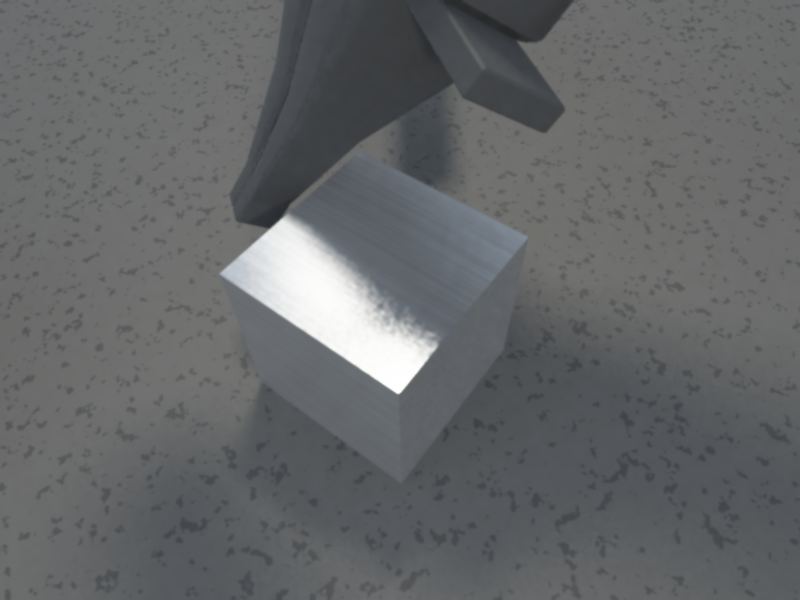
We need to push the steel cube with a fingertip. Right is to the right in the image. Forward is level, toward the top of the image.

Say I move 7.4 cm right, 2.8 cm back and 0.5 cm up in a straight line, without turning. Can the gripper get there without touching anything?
No.
